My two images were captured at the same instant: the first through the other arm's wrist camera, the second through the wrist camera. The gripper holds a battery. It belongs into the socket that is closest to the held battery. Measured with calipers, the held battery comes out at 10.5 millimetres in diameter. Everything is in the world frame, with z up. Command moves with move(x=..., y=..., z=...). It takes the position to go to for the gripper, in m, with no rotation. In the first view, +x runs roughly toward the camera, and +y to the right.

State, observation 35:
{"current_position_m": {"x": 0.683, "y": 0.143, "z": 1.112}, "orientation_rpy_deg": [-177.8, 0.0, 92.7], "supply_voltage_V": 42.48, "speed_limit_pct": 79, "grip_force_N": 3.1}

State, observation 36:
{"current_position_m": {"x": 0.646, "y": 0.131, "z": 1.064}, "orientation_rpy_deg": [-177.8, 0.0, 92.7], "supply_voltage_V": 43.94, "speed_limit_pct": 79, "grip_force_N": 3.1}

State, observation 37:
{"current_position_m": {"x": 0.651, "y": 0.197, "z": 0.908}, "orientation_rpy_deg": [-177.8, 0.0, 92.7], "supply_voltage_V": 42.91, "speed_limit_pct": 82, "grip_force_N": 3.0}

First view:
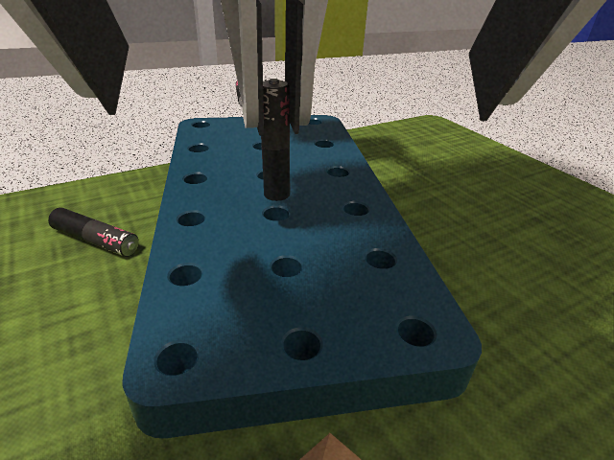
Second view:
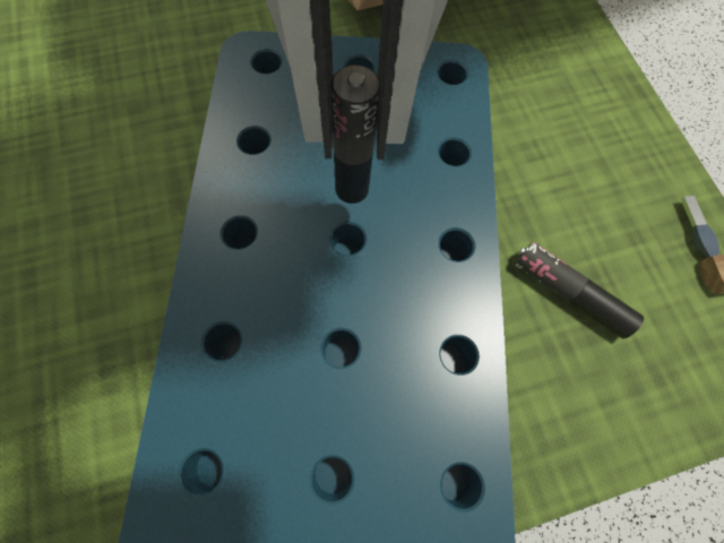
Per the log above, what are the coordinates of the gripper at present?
{"x": 0.651, "y": 0.197, "z": 0.908}
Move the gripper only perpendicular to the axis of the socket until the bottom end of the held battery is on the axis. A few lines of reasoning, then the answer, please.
Now at {"x": 0.651, "y": 0.197, "z": 0.908}
Move by {"x": -0.010, "y": 0.001, "z": 0.000}
x: 0.651 - 0.010 = 0.641
y: 0.197 + 0.001 = 0.198
z: 0.908 + 0.000 = 0.908
Answer: move(x=0.641, y=0.198, z=0.908)
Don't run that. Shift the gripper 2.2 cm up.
move(x=0.651, y=0.197, z=0.930)
